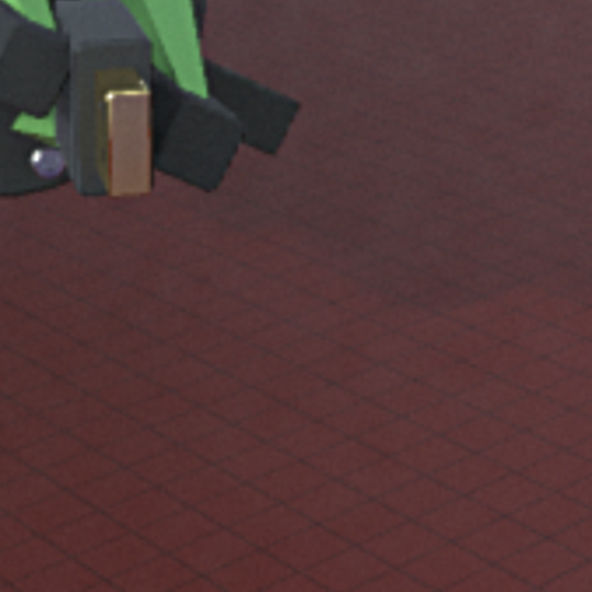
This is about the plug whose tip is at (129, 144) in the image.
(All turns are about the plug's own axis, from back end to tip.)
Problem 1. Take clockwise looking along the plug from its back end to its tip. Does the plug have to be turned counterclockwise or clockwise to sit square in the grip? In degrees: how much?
Counterclockwise, 29°
